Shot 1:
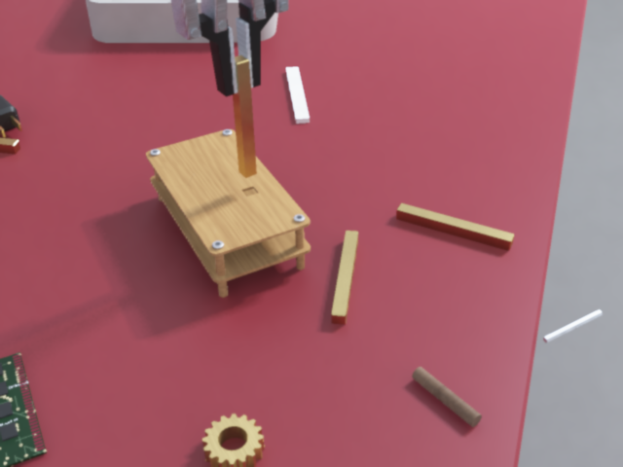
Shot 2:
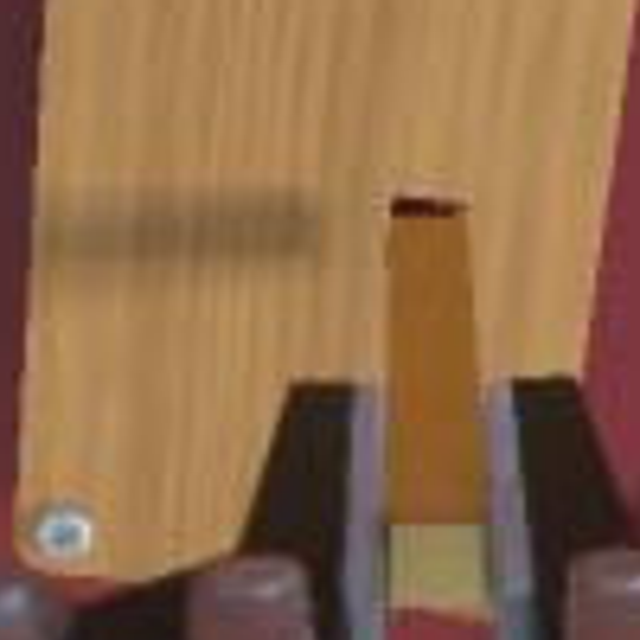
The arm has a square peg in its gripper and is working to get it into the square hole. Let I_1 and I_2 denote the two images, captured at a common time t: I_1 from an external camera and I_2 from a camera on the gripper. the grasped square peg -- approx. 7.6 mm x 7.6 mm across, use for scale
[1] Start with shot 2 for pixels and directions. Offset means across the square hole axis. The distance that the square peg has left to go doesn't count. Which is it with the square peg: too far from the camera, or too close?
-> Too close to the camera, 2 mm.
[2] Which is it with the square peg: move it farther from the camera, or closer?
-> Move it farther from the camera, 2 mm.
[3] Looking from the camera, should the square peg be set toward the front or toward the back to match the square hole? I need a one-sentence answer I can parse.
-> It should be set toward the back.
